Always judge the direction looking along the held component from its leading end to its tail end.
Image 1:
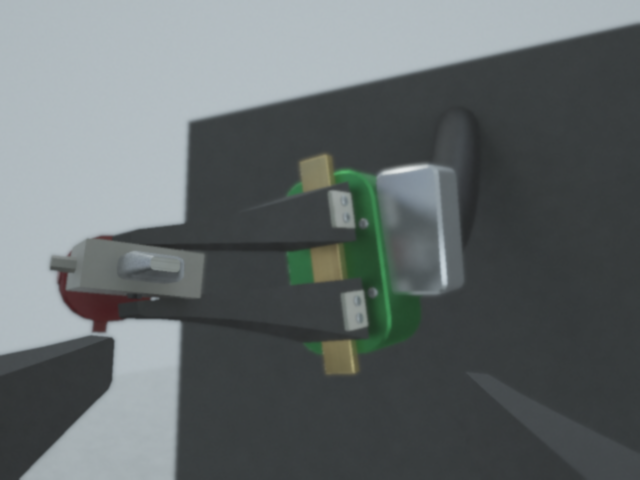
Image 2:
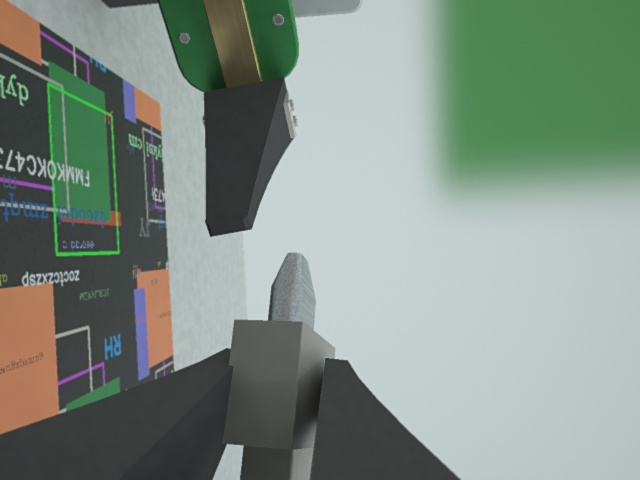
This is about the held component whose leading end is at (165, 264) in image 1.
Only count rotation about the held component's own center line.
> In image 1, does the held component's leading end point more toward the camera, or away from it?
toward

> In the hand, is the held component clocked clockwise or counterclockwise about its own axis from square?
clockwise
